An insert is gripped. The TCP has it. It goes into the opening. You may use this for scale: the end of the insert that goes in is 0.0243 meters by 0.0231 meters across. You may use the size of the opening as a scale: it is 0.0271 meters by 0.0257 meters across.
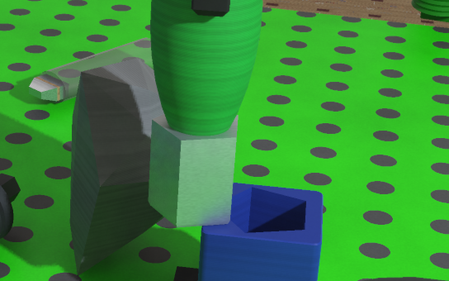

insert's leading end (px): (193, 208)
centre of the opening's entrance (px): (264, 210)
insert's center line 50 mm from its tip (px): (204, 38)
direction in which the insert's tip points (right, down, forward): [-0.05, 0.91, 0.41]
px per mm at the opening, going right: 3.6
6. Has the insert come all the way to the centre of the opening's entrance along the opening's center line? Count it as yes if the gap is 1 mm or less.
yes
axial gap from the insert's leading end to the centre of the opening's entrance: 0.3 mm
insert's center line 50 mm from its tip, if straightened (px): (204, 39)
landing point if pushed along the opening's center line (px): (193, 209)
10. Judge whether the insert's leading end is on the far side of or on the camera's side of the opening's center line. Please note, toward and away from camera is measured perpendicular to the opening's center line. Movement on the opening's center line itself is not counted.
camera's side
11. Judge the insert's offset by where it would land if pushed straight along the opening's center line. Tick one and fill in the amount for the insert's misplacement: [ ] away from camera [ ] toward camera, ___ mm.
Toward camera, 2.6 mm
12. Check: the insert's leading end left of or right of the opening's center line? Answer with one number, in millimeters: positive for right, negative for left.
-19.7
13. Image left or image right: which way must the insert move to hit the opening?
Image right
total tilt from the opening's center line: 1 deg
